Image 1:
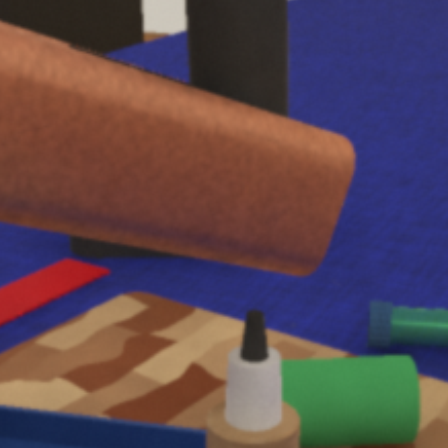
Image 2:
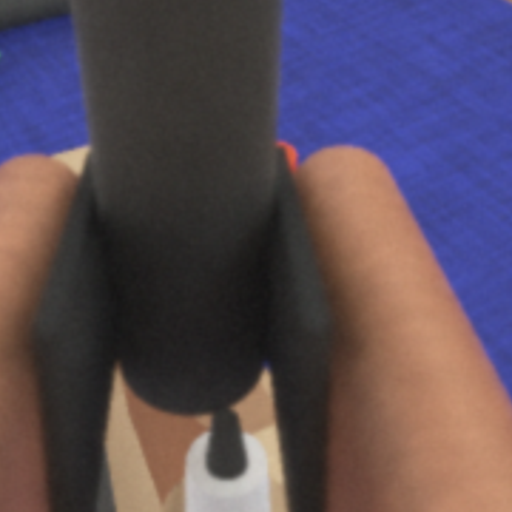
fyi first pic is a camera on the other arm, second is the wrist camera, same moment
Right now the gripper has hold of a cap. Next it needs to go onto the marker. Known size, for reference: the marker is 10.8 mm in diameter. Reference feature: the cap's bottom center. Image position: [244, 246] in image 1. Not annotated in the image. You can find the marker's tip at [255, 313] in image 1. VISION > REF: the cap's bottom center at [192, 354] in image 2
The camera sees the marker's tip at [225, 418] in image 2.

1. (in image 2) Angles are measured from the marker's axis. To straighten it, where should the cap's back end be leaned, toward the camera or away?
It should be leaned away from the camera.

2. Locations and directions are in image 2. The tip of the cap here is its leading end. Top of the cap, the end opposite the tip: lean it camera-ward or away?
Away

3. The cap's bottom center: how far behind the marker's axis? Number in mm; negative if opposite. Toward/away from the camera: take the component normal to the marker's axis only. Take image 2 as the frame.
-0.2

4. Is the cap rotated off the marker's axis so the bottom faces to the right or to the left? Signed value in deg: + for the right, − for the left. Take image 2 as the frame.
-0.8
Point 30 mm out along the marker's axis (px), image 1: [258, 145]
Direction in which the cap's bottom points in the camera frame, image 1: [0.03, 0.84, 0.54]
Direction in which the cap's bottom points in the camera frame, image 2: [0.05, 0.69, 0.72]
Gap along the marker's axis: 11.7 mm
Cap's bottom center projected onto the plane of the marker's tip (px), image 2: [196, 421]
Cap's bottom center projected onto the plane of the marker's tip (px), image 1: [243, 307]

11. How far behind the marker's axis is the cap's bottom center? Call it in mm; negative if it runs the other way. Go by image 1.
2.6

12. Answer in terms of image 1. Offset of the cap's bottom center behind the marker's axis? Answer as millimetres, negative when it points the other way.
2.6

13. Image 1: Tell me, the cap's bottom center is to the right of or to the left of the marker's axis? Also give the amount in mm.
2.1 mm left
